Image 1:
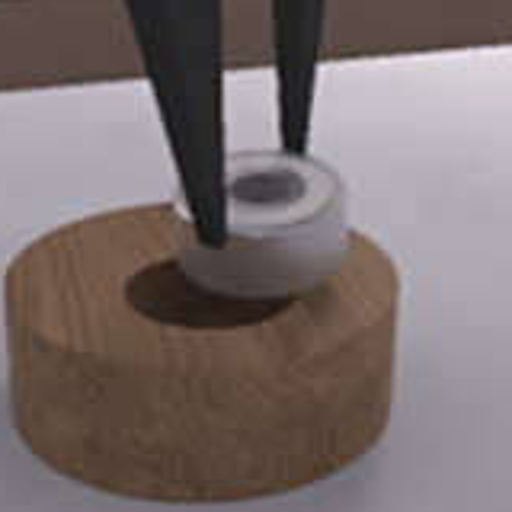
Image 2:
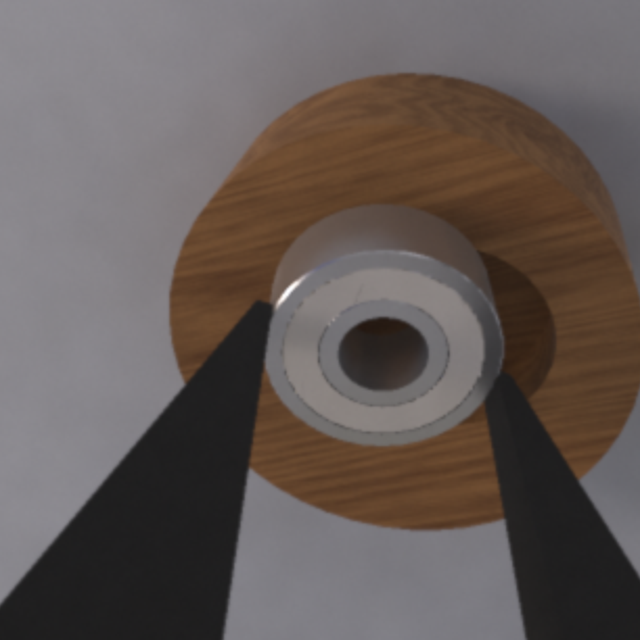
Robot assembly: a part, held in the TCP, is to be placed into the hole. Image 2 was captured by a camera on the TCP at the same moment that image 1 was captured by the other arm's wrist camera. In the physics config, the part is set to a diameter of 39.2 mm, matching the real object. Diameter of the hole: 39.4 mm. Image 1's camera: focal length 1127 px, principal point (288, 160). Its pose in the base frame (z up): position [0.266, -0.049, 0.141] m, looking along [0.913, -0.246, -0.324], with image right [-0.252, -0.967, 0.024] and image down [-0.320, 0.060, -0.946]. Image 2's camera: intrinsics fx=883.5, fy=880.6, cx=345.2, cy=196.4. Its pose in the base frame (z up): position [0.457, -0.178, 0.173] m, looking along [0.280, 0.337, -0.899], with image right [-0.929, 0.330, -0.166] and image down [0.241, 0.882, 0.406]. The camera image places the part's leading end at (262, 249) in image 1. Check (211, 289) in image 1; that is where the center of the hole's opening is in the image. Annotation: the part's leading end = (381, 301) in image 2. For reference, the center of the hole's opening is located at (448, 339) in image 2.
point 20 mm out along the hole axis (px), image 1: (211, 205)
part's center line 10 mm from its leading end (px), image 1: (260, 212)
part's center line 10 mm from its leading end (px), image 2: (382, 333)
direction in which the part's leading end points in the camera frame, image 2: [0.01, -0.44, 0.90]
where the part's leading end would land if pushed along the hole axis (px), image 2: (384, 287)
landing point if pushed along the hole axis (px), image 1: (261, 268)
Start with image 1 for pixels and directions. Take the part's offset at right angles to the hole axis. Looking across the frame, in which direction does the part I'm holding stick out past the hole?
To the right.
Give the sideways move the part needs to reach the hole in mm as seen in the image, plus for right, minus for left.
-11.5 mm
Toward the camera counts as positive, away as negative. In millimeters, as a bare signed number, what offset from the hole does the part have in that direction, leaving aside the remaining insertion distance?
-11.0
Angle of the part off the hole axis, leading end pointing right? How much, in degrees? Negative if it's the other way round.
2.9
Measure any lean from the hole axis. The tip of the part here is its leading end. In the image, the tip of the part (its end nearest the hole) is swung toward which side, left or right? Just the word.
right
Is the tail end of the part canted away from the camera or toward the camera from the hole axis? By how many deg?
toward, 8.5°
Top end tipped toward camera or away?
toward
